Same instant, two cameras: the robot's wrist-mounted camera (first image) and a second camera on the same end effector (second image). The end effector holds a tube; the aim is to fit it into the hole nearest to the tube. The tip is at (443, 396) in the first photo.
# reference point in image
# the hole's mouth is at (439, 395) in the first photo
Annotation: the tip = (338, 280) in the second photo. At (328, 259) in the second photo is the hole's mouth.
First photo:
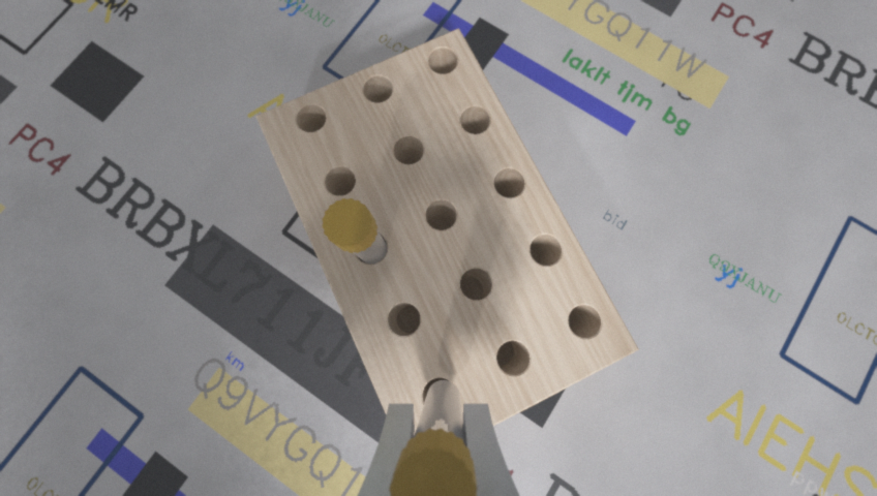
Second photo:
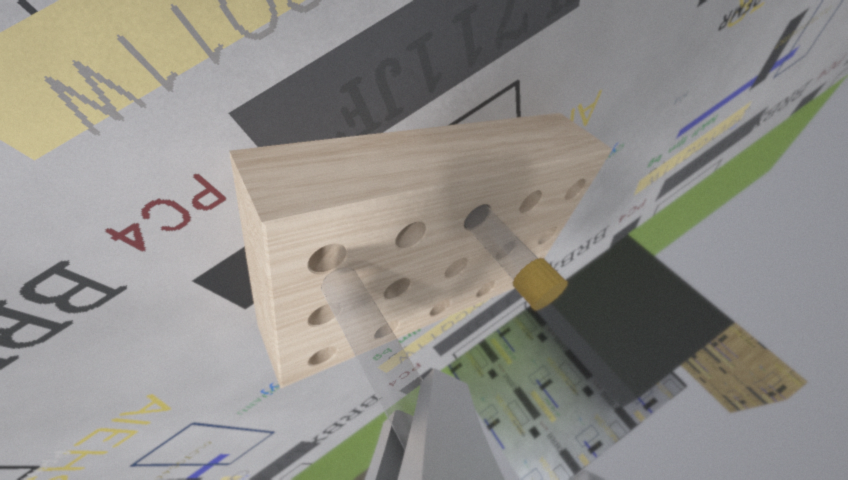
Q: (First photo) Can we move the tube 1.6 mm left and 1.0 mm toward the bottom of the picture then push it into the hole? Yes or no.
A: No. Swing the tube's tail end 2° right, pivoting on its tip. Then make that move, and guide it straight in.
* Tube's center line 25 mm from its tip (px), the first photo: (441, 414)
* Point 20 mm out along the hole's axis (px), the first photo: (439, 406)
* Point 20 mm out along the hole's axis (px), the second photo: (353, 304)
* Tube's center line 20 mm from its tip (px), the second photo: (364, 326)
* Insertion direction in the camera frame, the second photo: [-0.52, -0.67, 0.53]
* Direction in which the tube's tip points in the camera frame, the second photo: [-0.52, -0.64, 0.56]
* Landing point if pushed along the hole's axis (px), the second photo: (328, 262)
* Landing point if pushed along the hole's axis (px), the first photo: (443, 393)
